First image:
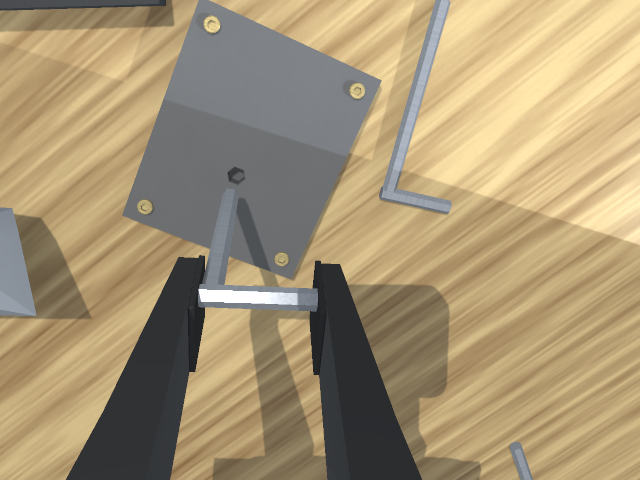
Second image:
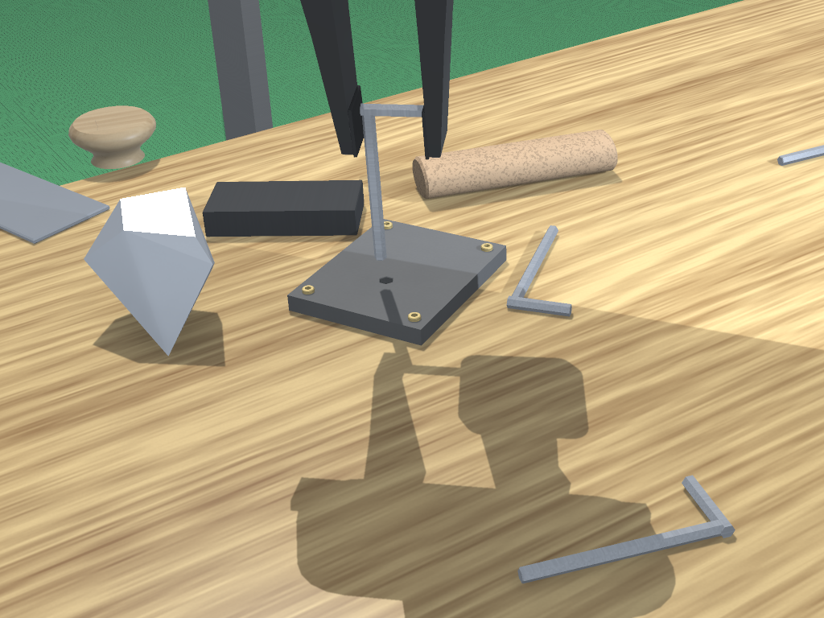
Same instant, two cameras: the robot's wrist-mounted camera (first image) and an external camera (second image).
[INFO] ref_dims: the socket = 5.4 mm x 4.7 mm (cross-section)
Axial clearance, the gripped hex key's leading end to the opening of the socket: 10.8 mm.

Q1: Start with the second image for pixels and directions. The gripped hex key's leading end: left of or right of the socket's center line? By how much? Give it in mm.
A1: 1.5 mm left

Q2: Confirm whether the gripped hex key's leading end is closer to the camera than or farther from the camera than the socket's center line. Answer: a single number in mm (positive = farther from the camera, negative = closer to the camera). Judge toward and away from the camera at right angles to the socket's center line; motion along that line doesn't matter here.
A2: -2.8

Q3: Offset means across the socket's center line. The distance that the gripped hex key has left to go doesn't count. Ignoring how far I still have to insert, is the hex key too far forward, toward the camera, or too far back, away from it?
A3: It's too far forward.

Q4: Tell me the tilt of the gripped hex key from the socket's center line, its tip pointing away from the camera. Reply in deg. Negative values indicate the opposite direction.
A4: 4

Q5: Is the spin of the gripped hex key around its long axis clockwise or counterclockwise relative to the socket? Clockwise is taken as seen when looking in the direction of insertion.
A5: Counterclockwise

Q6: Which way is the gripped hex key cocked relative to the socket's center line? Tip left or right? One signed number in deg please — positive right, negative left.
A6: 1
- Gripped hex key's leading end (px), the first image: (230, 195)
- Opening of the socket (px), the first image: (236, 176)
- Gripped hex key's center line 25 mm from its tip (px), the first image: (224, 228)
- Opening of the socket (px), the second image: (386, 280)
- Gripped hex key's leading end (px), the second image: (380, 258)
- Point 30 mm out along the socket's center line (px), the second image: (381, 206)
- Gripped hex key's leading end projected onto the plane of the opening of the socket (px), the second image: (382, 284)
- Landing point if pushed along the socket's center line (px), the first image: (233, 185)
